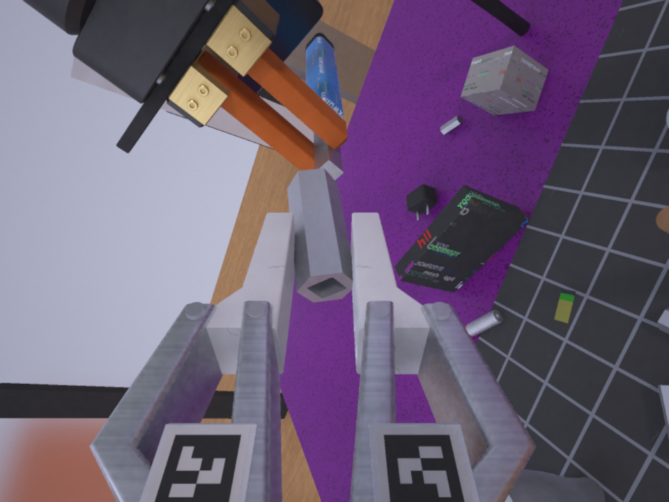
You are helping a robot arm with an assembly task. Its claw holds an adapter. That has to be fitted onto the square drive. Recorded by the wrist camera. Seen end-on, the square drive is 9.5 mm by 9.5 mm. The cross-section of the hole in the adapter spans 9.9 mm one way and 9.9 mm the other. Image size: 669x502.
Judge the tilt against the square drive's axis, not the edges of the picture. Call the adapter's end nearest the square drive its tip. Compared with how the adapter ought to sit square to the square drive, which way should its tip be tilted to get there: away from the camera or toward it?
Away from the camera

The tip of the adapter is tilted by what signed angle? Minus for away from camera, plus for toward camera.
+9.1°

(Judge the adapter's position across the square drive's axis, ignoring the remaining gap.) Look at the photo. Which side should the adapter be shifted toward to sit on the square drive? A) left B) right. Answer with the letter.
B

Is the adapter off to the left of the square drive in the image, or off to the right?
It's off to the left.

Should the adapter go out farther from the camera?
Yes

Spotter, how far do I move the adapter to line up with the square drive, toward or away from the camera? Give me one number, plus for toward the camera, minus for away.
-6.8 mm

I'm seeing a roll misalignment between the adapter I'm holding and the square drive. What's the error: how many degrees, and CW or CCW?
13.8° CW

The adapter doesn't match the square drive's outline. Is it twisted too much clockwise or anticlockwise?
clockwise

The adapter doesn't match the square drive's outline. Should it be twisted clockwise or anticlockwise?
anticlockwise

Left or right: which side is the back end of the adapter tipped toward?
Right

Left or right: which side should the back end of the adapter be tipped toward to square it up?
Left

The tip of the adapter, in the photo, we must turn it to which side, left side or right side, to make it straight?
right
